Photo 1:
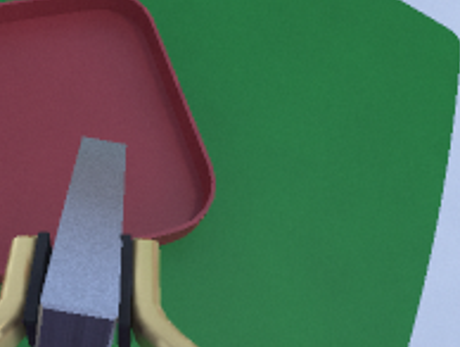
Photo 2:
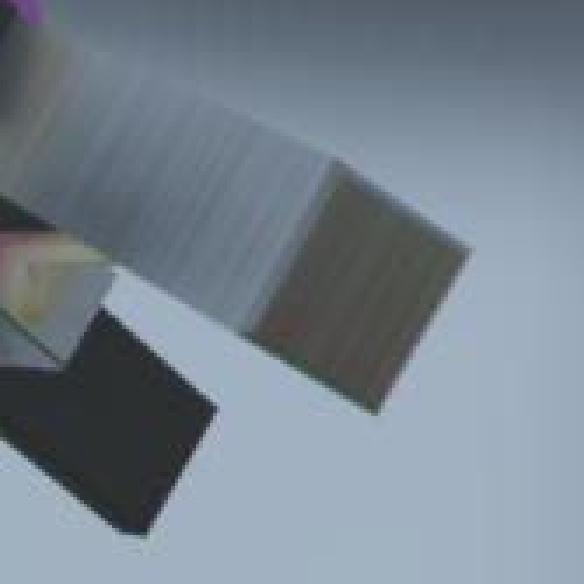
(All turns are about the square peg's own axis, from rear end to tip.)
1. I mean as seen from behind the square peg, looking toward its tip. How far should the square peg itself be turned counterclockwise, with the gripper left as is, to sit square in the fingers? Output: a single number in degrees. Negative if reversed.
10.6

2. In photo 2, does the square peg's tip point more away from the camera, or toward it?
Toward

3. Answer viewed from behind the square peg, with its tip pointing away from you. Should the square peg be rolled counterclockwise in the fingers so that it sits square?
Yes

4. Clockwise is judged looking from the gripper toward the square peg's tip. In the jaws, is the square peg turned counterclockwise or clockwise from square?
Clockwise
